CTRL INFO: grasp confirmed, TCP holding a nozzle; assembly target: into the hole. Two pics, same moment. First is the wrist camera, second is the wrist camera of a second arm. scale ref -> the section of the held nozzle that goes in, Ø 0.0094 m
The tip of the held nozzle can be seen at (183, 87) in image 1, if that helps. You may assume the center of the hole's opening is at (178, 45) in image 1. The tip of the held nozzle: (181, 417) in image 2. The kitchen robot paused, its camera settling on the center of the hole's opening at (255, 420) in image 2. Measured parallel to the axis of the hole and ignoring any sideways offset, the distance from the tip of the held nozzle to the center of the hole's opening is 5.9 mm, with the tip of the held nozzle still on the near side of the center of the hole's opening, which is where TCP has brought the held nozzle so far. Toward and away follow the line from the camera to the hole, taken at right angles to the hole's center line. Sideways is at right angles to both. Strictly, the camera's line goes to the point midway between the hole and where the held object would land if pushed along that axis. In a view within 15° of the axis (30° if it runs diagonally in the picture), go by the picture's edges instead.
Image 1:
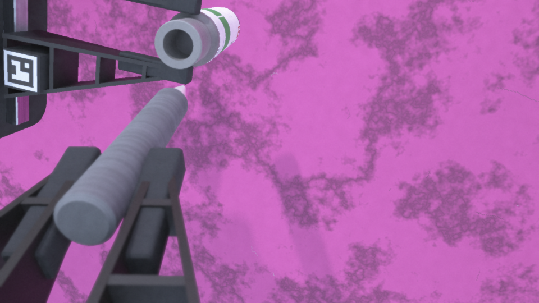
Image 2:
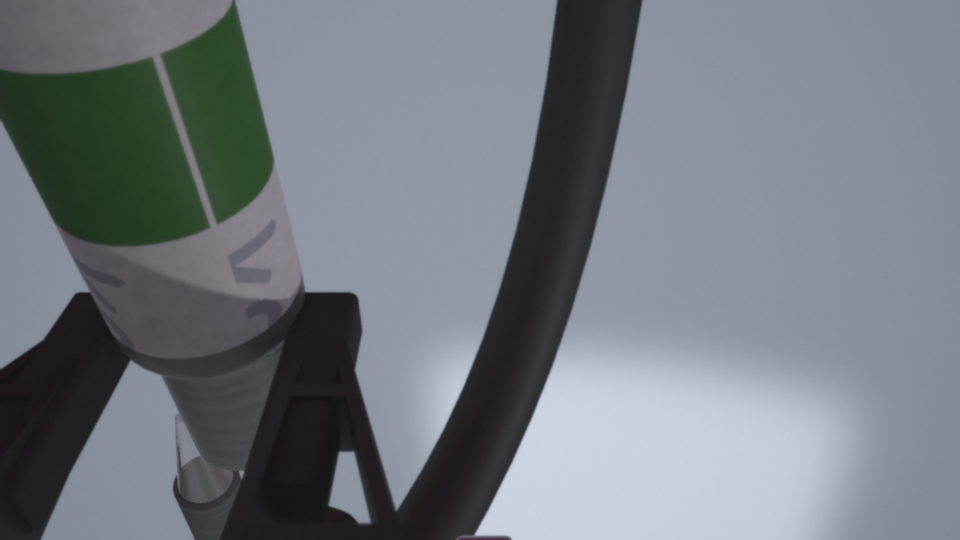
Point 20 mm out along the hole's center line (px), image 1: (163, 51)
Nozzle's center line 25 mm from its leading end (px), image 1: (167, 108)
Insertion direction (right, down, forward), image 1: [0.03, -0.34, 0.94]
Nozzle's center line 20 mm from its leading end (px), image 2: (206, 481)
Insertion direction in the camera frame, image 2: [-0.02, -0.72, -0.69]
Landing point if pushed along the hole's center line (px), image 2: (170, 394)
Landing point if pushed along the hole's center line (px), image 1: (186, 84)
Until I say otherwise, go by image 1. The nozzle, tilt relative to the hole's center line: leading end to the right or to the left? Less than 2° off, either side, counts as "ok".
ok
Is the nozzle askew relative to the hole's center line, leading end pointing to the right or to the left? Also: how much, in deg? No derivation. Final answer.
Left, 1°
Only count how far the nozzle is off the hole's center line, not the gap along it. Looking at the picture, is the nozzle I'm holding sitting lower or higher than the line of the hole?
lower
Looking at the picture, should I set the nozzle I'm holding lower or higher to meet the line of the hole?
higher
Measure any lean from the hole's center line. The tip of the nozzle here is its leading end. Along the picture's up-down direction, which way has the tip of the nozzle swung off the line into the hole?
Upward
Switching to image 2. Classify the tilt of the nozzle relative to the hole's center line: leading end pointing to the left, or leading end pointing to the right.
Right
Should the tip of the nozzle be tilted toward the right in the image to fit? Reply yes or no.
no
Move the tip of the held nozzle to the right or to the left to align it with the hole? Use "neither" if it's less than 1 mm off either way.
Right
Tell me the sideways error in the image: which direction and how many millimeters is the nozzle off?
Left, 9.6 mm
